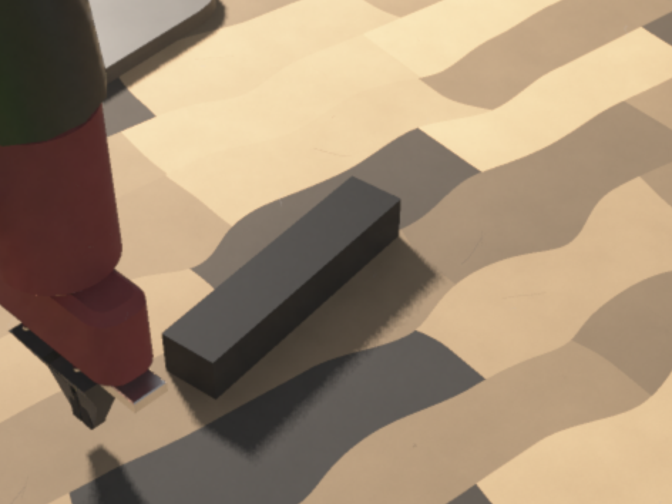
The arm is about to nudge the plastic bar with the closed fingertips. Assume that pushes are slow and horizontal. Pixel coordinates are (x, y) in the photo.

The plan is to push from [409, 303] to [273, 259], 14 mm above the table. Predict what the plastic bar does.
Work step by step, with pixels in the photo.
In the photo, it goes mostly left.
The center of mass is at [287, 281].
The push's line passes above the center of mass.
Pushing left, above the center of mass, turns it counterclockwise.
Answer: It slides, and turns counterclockwise by about 30° (seen from above).
